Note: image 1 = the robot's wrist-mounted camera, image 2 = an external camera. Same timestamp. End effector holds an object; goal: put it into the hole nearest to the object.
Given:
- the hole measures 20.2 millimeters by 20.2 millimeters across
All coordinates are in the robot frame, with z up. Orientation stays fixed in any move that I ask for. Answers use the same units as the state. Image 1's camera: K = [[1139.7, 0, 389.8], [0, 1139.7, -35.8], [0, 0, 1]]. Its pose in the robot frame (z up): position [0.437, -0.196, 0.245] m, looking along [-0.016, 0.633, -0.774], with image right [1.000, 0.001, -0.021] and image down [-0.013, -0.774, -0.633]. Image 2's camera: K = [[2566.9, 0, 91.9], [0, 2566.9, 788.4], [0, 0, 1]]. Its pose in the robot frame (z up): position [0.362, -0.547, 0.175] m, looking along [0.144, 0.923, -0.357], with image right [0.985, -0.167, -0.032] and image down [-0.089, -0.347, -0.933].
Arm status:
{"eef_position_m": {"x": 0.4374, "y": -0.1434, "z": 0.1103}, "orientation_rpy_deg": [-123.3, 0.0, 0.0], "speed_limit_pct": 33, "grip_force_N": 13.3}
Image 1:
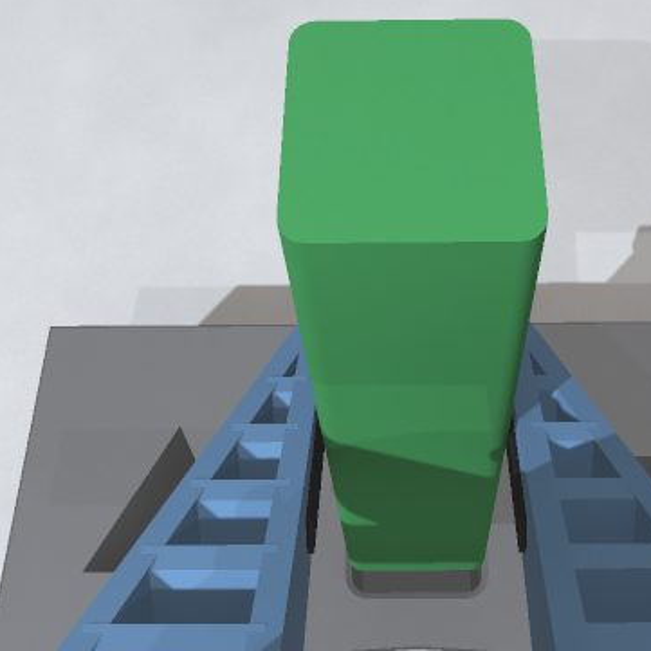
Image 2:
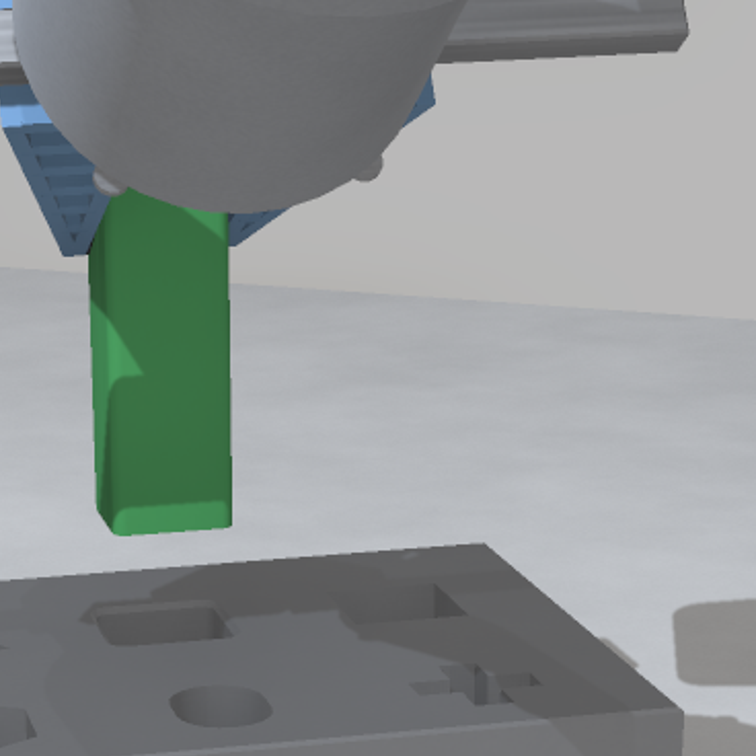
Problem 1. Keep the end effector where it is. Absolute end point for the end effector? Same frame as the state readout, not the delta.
{"x": 0.4374, "y": -0.1434, "z": 0.1103}

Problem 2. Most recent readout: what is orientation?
[-123.3, 0.0, 0.0]
